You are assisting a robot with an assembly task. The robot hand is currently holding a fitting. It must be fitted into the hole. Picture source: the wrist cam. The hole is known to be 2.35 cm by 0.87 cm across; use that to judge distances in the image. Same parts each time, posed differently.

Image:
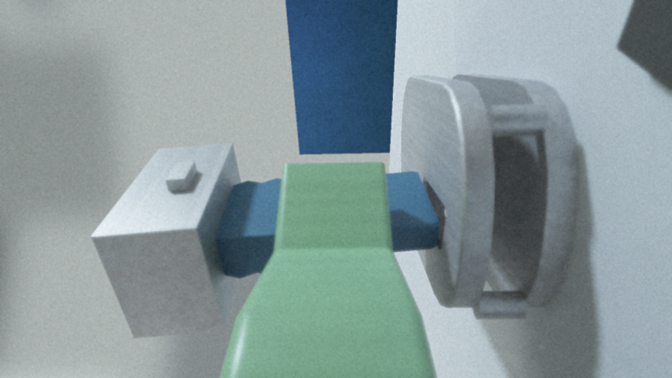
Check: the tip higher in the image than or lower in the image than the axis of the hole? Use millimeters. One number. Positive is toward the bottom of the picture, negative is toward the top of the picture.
0

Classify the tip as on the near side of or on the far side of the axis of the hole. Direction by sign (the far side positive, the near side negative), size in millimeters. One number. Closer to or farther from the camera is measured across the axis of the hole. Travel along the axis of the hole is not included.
2

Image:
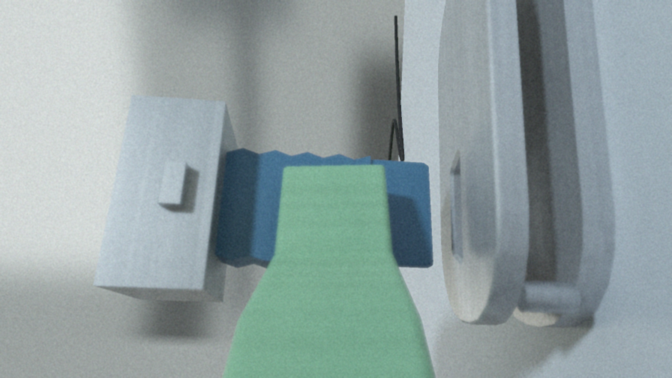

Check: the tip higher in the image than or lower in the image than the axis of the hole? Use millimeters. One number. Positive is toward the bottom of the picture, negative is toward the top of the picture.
2

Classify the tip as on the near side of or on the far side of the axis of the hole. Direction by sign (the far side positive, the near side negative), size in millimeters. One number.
0

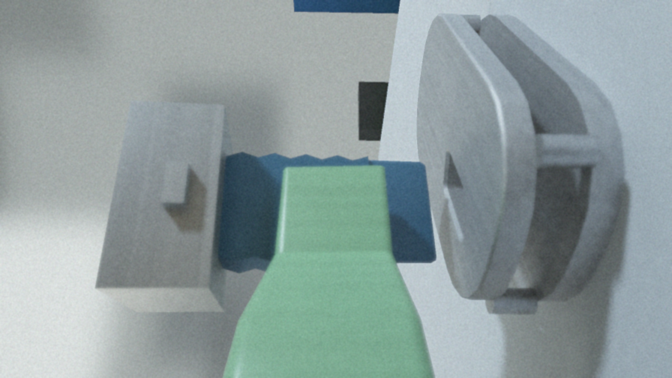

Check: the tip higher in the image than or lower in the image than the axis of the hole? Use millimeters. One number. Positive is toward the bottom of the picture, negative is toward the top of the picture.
4

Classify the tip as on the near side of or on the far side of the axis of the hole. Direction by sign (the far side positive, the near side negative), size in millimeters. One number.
5

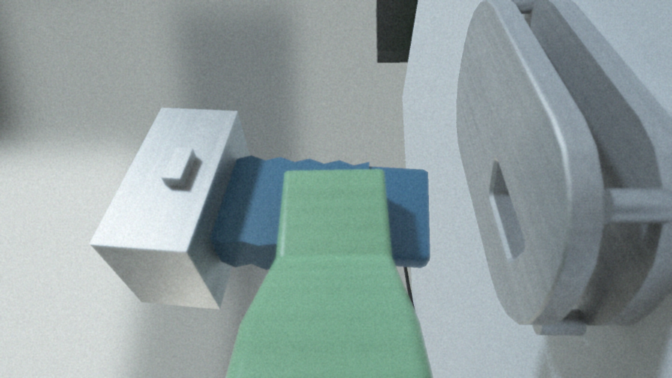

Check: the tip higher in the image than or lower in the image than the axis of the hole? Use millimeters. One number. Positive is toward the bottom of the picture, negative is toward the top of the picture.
2

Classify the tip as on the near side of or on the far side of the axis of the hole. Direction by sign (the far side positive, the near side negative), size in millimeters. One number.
3

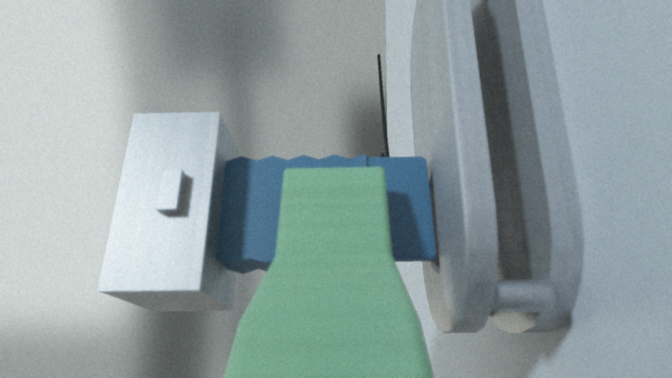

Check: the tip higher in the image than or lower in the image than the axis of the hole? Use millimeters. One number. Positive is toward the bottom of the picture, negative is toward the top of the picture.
-1

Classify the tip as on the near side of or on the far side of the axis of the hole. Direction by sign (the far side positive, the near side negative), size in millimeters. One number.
-1

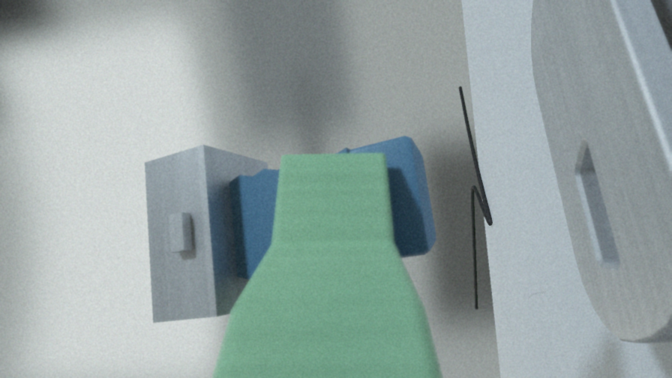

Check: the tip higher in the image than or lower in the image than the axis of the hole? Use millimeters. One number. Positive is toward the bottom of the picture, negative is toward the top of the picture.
-5

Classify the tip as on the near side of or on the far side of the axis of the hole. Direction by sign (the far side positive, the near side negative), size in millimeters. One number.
0

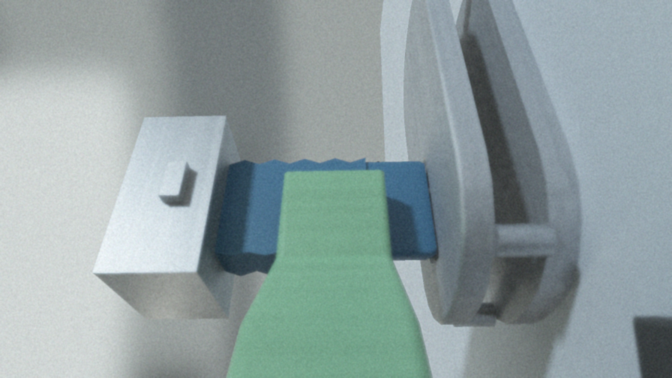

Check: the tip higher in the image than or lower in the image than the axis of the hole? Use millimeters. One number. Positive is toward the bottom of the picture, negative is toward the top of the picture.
0

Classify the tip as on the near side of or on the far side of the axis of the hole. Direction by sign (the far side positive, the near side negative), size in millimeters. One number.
0

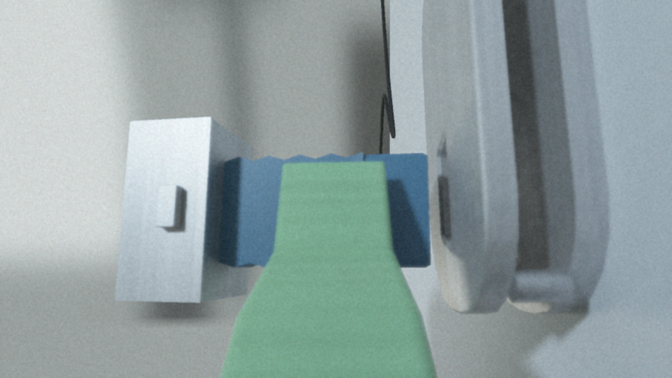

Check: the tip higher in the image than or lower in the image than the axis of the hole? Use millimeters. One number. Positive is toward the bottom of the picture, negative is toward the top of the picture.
4

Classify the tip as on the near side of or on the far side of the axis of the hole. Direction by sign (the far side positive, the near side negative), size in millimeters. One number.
0
